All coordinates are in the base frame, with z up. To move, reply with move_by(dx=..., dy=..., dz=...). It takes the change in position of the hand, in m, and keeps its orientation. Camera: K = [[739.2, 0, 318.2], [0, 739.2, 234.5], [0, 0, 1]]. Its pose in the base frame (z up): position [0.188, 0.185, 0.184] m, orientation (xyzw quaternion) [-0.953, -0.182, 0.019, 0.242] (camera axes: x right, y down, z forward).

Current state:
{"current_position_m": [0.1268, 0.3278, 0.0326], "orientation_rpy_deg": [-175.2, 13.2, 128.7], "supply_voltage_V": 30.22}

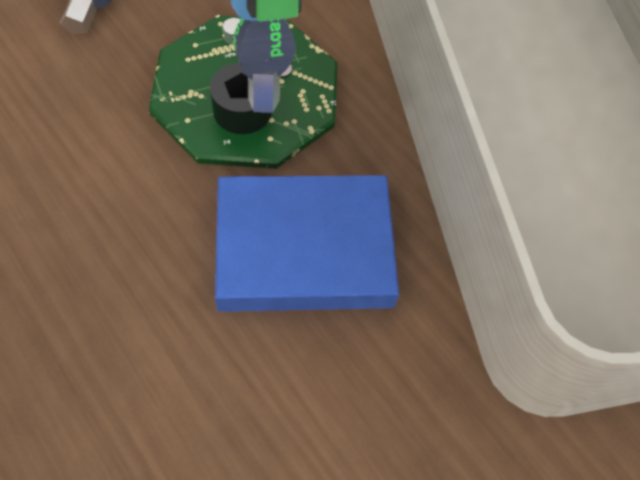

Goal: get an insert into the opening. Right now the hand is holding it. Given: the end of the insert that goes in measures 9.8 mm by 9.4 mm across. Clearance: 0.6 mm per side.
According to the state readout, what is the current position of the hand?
[0.1268, 0.3278, 0.0326]
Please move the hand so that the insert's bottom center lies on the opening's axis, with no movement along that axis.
move_by(dx=-0.0111, dy=0.0071, dz=0.0000)
